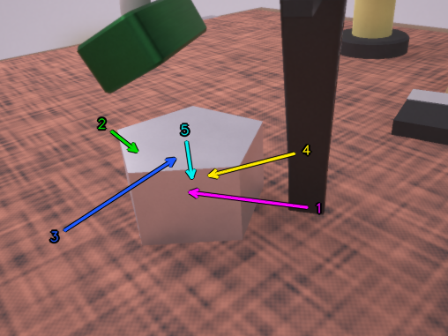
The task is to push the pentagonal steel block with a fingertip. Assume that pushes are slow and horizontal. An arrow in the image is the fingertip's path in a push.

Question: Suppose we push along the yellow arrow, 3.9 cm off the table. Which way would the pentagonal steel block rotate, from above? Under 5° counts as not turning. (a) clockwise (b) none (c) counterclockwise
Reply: a
